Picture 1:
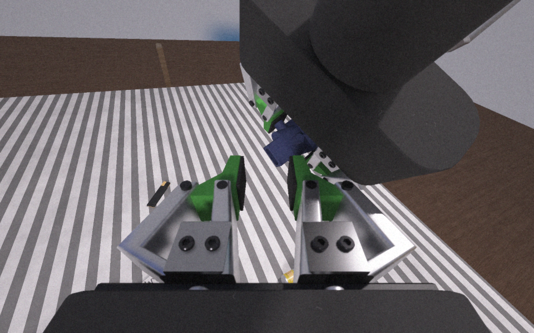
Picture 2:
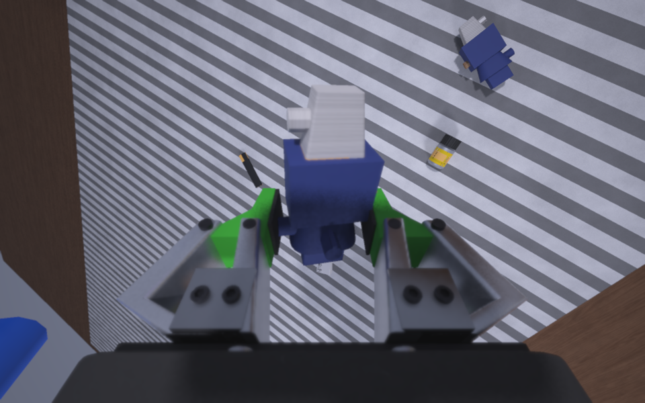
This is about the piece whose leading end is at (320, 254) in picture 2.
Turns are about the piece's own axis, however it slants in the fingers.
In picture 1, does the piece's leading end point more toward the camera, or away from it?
toward

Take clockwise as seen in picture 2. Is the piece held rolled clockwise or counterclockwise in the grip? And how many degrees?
counterclockwise, 13°
